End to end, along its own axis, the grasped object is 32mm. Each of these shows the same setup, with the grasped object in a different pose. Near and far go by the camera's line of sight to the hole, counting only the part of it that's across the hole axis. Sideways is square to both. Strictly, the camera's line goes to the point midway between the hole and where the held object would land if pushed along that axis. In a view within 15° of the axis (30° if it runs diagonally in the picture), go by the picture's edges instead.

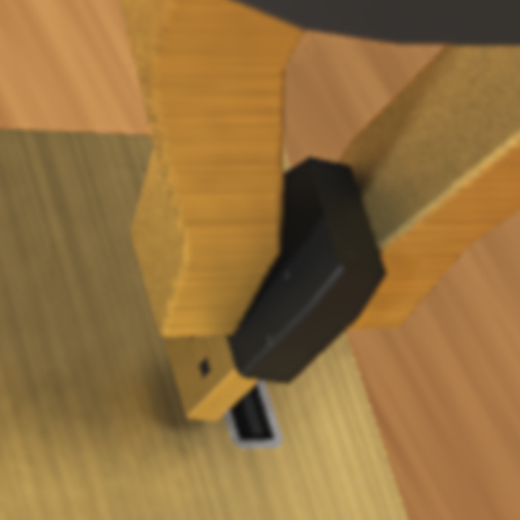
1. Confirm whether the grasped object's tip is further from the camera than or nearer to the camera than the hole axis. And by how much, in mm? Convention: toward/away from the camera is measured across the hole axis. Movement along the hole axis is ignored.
6 mm nearer

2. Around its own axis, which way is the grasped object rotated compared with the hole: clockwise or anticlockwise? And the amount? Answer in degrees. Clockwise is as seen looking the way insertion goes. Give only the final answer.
1.3° clockwise

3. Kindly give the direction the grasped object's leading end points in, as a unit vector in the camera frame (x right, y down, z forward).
[-0.58, 0.40, 0.71]

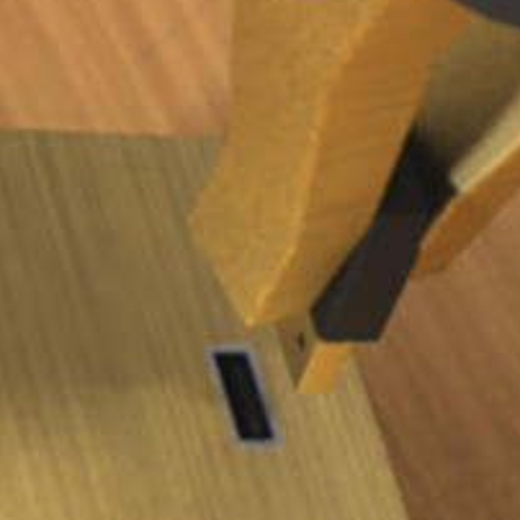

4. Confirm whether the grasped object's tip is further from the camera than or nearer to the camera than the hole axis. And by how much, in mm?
3 mm further

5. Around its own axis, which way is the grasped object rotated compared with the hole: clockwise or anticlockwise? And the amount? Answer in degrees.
3.8° clockwise

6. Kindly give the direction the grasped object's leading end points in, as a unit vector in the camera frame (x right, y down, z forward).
[-0.29, 0.47, 0.84]

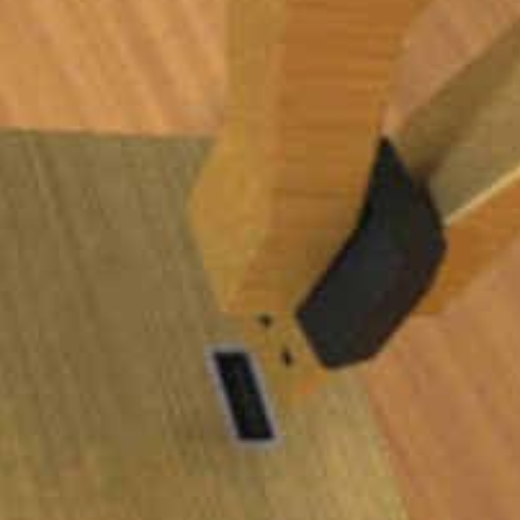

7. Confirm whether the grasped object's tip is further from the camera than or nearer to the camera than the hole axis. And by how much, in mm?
3 mm nearer

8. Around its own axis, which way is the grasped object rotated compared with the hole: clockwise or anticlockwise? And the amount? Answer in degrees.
12.9° anticlockwise

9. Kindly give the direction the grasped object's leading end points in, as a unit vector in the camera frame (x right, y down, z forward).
[-0.42, 0.37, 0.83]

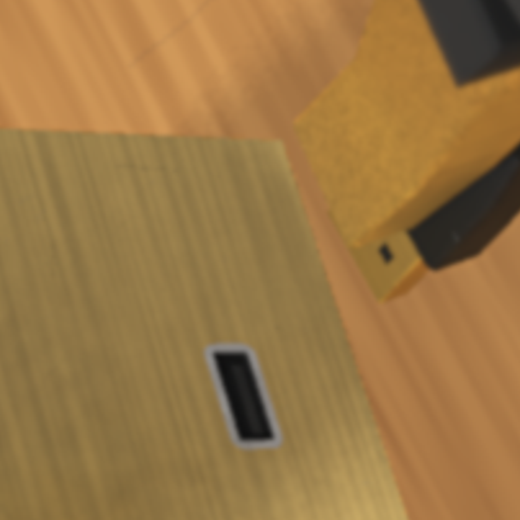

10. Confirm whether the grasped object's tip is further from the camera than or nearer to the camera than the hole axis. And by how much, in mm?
2 mm further

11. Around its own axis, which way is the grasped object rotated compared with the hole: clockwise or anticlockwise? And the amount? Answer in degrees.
17.1° anticlockwise

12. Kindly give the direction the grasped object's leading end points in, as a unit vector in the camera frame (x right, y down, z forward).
[-0.42, 0.28, 0.86]

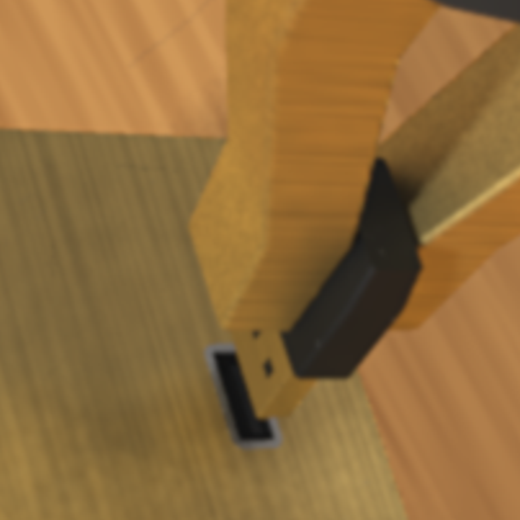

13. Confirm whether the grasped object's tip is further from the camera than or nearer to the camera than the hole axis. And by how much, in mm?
0 mm

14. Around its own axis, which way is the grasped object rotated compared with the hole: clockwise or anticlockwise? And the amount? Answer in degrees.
0.0°

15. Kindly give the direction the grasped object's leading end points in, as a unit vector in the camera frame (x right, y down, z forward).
[-0.43, 0.38, 0.82]

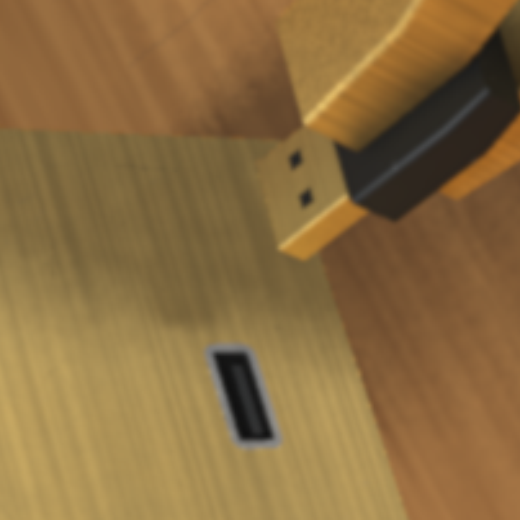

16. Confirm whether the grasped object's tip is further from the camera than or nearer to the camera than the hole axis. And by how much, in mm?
6 mm further

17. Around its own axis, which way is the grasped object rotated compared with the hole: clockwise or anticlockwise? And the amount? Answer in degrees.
4.6° clockwise

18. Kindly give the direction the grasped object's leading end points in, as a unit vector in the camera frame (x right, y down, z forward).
[-0.71, 0.39, 0.59]

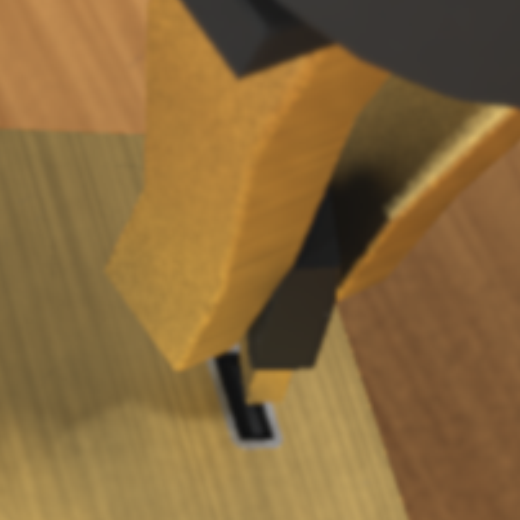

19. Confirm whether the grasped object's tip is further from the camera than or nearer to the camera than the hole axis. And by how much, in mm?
2 mm further

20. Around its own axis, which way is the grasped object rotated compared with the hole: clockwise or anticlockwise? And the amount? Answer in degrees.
8.6° clockwise

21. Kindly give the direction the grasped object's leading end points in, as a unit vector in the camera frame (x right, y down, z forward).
[-0.17, 0.31, 0.94]

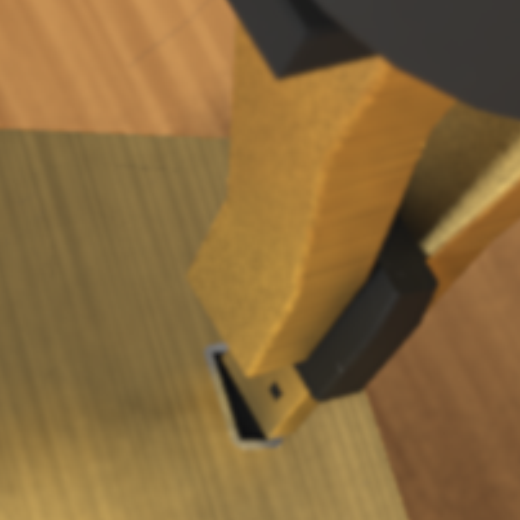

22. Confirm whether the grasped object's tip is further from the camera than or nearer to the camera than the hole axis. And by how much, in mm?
1 mm further

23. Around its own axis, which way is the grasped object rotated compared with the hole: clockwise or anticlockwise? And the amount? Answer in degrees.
14.1° anticlockwise

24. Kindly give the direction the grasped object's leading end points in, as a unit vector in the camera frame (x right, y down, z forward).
[-0.47, 0.39, 0.79]
